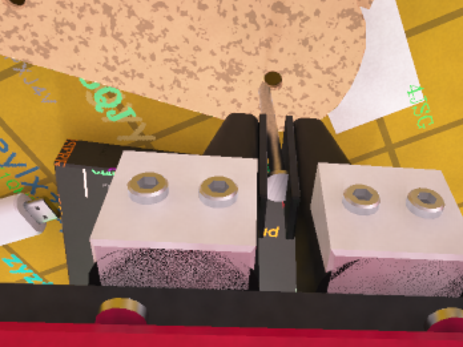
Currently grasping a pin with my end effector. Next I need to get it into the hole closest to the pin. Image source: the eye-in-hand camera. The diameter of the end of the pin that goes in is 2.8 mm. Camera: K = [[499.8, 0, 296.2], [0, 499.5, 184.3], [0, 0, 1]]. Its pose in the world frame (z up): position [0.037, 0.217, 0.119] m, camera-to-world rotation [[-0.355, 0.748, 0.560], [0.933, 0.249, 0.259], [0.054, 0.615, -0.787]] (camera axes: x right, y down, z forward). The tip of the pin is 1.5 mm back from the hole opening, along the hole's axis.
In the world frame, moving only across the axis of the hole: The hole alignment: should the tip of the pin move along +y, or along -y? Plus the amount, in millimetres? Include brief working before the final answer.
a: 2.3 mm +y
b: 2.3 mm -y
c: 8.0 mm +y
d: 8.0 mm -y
Move right ≈ 2.3 mm, along [-0.34, 0.94, 0.00]
Move farther from the camera ≈ 0.4 mm, along [0.94, 0.34, 0.00]
y: 2.3 × 0.94 + 0.4 × 0.34 = 2.3 mm
=> a
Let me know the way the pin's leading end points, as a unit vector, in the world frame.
[0.01, -0.08, -1.00]
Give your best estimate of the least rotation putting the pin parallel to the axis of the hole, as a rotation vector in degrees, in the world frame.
[4, 0, 0]
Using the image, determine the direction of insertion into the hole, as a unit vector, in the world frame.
[0.00, 0.00, -1.00]
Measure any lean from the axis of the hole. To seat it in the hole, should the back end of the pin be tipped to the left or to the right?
left
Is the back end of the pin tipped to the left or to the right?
right
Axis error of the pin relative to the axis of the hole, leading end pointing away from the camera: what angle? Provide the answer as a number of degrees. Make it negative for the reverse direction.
-1
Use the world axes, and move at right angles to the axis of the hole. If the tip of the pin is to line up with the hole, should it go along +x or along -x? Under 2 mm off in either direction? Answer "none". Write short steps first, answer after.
Move right ≈ 2.3 mm, along [-0.34, 0.94, 0.00]
Move farther from the camera ≈ 0.4 mm, along [0.94, 0.34, 0.00]
x: 2.3 × -0.34 + 0.4 × 0.94 = -0.4 mm
=> none
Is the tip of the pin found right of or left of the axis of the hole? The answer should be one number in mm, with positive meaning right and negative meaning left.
-2.3
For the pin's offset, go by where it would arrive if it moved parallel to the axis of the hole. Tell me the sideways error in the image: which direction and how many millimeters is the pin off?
Left, 2.3 mm
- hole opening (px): (272, 80)
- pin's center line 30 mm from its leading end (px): (275, 159)
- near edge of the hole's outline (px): (272, 72)
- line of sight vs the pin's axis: 28°
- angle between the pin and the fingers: 4°
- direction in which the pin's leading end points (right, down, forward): [-0.13, -0.63, 0.77]
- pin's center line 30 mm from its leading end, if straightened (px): (263, 157)
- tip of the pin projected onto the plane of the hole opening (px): (262, 79)
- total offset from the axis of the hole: 2.3 mm
